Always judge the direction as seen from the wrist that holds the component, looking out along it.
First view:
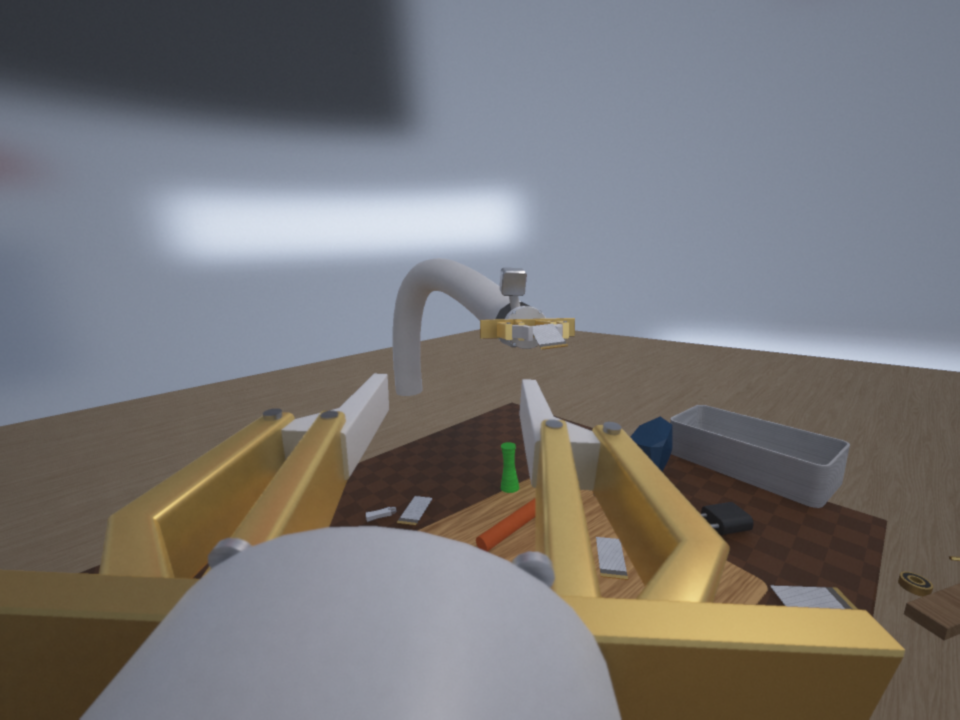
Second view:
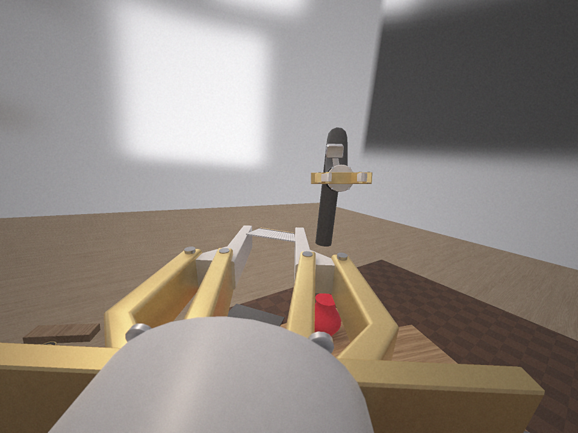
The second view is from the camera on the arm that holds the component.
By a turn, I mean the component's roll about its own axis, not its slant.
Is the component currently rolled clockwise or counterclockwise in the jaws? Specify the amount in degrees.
Clockwise, 6°
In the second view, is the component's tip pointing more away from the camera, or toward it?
Away
